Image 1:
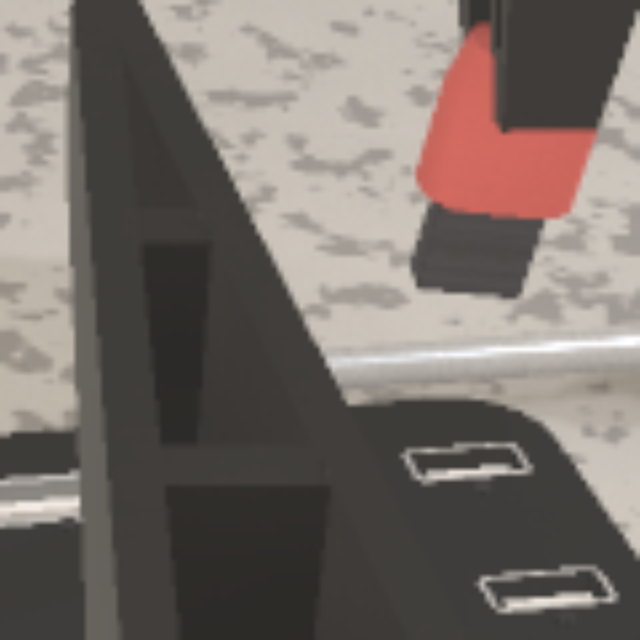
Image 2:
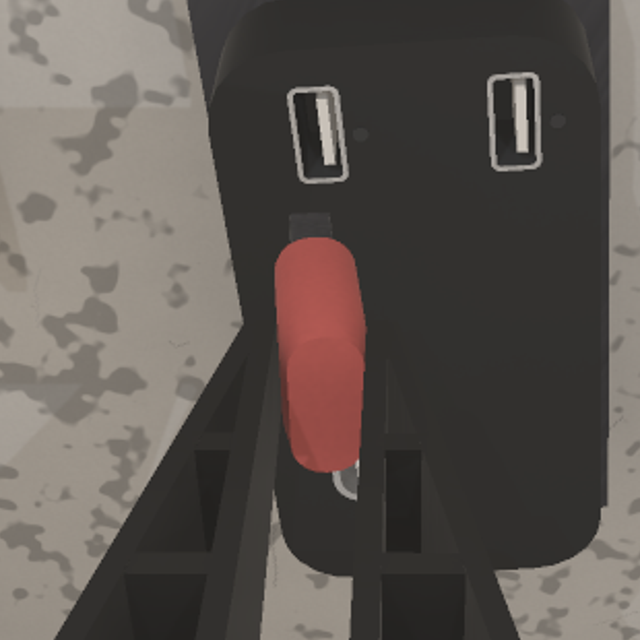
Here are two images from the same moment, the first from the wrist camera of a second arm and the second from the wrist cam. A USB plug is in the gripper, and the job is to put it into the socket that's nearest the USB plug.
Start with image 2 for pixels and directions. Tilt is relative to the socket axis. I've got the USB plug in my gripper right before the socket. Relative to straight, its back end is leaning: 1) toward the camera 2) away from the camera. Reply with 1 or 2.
1
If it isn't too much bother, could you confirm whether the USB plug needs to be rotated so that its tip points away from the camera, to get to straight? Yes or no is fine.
No
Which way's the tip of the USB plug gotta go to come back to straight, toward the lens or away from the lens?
Toward
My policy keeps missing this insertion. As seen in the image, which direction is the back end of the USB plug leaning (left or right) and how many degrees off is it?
Right, 5.3 degrees
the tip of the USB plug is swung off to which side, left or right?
left
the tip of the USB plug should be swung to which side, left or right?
right
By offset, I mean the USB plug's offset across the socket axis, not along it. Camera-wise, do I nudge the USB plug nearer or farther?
nearer
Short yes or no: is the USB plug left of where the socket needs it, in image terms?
No
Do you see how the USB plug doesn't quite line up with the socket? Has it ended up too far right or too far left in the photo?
It's ended up too far right.
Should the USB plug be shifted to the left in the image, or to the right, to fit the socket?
It should be shifted to the left.
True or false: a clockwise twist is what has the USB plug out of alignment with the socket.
True
